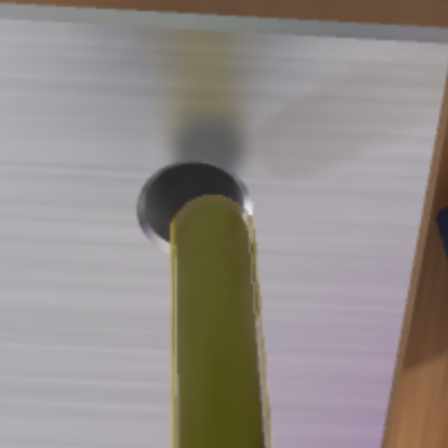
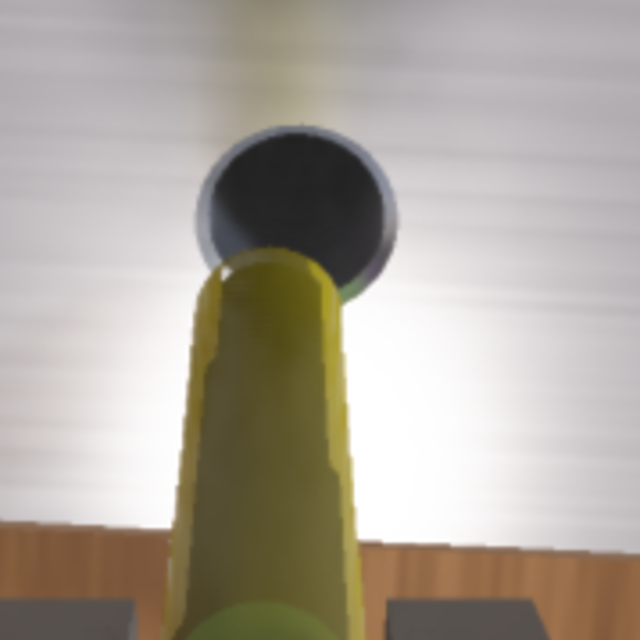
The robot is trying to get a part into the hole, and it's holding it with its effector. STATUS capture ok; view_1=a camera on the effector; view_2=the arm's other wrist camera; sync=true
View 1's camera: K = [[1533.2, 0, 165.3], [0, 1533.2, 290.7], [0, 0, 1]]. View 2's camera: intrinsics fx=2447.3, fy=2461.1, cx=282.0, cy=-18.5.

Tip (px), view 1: (212, 227)
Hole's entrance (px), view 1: (194, 210)
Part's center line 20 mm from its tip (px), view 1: (216, 332)
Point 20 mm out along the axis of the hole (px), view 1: (196, 300)
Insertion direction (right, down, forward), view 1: [0.00, -0.56, 0.83]
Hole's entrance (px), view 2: (296, 222)
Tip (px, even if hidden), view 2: (268, 313)
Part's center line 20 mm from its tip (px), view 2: (266, 430)
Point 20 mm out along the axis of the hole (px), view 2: (299, 335)
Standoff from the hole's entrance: 9.1 mm
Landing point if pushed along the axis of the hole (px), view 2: (268, 263)
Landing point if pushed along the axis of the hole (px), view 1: (210, 188)
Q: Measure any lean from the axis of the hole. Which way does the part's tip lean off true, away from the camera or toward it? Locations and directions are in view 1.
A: Toward
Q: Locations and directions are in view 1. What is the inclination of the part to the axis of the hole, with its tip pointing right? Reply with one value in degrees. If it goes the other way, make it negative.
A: 0
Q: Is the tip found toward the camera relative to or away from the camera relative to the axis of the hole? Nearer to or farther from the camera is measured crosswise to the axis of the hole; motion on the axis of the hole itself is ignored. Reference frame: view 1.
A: Toward
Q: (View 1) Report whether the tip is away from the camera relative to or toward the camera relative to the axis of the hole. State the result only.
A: Toward
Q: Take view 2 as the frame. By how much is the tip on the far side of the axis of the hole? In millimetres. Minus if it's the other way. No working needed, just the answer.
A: +3.1
